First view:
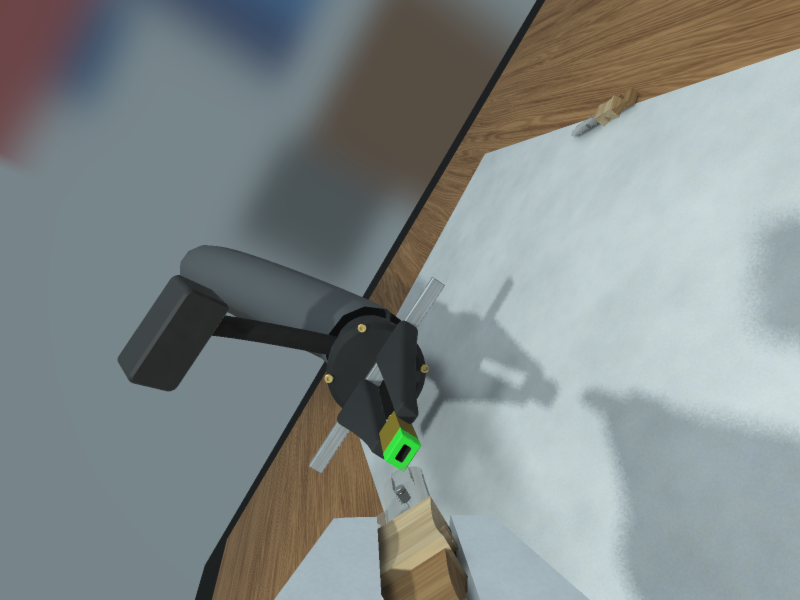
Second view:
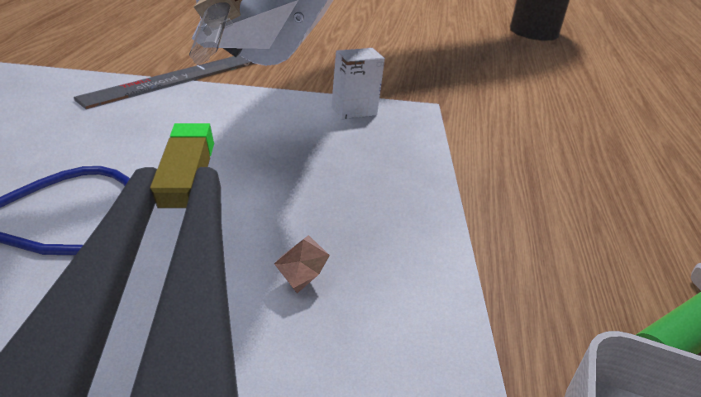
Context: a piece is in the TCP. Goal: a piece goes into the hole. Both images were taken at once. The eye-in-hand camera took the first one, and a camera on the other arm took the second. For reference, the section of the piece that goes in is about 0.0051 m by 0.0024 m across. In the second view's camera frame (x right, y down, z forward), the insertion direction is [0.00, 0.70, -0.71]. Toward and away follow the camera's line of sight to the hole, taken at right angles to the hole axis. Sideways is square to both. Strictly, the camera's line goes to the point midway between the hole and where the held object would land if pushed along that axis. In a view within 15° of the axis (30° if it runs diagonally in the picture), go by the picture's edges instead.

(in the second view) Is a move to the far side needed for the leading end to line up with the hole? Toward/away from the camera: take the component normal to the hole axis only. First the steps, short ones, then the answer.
The second view: leading end at [200, 59], hole at [195, 132]
The first view: leading end at [400, 473], hole at [403, 453]
Let g be the gap along the axis, d the offset away from the second view's camera, and s the offset to the right in the second view
s ≈ -5.2 mm
In the second view it looks 22.5 mm out along the axis: 0.65 g - 0.76 d - 0.02 s = 22.5
In the first view it looks -2.1 mm across the axis (right is positive): 0.91 d - 0.42 s = -2.1
Solving: g = 29.0 mm, d = -4.7 mm
Answer: Yes

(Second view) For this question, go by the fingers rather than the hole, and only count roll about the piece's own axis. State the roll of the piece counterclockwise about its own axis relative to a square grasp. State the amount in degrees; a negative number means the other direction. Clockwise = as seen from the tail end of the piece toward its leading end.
32

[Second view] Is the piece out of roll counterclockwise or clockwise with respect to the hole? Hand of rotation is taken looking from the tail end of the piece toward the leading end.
Clockwise

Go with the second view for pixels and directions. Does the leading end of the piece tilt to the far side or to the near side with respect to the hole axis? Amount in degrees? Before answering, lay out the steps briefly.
Leading end at [200, 59]
30 mm back along its center line: [216, 13]
If it were straight, that would be at [216, 15]
The difference has a component of 2.5 px to the near side
At about 2.52 px/mm, that's 2.5 / 2.52 = 1.0 mm
Its tail end leans asin(1.0 / 30) = 2° that way, so its leading end points to the far side
Answer: Far side, 2 degrees

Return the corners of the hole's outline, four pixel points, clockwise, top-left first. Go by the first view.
[404, 443], [411, 448], [402, 463], [394, 458]

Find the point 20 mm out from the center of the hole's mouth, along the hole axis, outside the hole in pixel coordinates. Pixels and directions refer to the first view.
[411, 479]

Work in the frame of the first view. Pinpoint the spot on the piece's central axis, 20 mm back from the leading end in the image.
[408, 509]

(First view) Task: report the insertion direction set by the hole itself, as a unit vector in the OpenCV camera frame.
[-0.11, -0.04, 0.99]

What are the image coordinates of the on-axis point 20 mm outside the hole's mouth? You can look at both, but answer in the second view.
[207, 93]

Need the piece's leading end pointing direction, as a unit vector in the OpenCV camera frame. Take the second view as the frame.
[0.00, 0.72, -0.69]

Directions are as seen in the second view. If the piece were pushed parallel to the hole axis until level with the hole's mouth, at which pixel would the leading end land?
[180, 114]

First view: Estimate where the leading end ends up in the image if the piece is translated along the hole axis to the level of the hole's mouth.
[390, 435]

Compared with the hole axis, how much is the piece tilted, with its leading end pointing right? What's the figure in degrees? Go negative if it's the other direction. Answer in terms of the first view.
1
